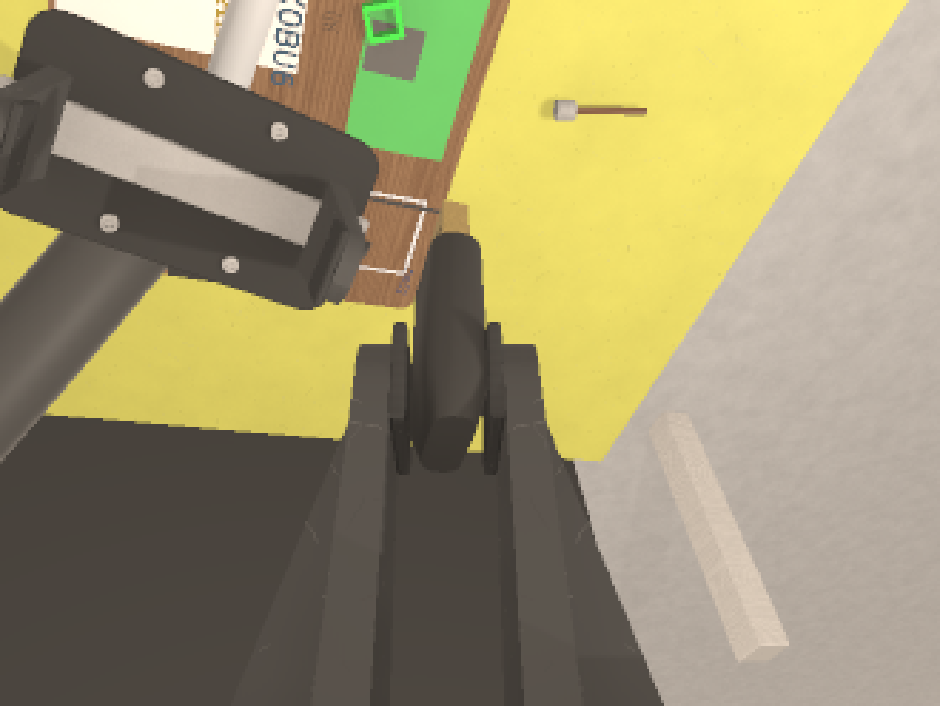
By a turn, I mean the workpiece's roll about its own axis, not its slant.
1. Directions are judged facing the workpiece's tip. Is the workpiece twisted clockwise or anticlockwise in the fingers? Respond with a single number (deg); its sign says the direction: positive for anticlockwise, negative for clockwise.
14
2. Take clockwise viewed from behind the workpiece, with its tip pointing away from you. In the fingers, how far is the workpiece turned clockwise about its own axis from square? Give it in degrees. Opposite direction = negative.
14
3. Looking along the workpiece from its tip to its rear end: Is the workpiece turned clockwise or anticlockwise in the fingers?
Anticlockwise
